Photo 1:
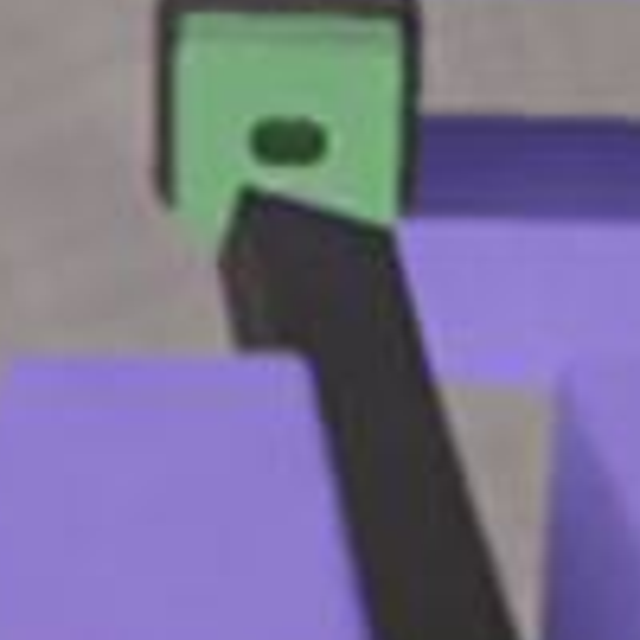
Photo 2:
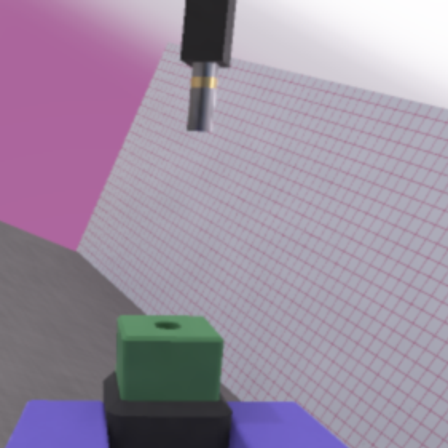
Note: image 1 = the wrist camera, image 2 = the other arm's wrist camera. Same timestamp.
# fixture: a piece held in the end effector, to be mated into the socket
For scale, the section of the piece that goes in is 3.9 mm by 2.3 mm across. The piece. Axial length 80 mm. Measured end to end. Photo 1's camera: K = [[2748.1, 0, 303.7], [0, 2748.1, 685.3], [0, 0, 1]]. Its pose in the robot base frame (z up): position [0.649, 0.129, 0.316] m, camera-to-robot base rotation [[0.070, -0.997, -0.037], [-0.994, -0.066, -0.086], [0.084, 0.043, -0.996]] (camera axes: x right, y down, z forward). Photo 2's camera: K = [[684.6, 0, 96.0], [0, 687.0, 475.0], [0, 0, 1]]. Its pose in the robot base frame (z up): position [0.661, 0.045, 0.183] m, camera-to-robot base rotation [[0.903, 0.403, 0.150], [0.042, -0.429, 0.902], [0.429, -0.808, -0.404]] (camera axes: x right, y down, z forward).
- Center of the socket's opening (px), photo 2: (167, 325)
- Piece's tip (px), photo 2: (199, 131)
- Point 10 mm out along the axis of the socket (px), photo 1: (290, 198)
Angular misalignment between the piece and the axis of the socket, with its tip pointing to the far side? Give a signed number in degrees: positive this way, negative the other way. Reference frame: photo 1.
1
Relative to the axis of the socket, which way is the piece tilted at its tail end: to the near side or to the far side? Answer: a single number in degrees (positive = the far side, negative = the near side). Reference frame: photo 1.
-1
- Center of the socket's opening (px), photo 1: (288, 142)
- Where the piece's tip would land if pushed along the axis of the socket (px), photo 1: (291, 104)
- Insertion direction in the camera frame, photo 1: [-0.02, -0.45, 0.89]
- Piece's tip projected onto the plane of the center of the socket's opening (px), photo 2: (186, 325)
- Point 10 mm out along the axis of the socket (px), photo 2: (172, 226)
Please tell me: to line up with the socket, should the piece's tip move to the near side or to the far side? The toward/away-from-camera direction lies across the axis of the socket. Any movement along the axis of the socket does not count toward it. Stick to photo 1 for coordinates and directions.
Far side
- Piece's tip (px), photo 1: (296, 210)
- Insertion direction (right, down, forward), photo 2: [-0.01, 0.92, 0.40]
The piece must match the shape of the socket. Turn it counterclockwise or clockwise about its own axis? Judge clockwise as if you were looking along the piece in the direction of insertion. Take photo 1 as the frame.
Counterclockwise
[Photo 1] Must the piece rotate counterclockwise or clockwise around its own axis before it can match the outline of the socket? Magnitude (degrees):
16° counterclockwise
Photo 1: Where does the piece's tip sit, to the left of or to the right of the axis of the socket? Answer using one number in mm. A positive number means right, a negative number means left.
0.3
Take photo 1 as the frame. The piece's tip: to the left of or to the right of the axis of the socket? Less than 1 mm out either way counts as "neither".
neither
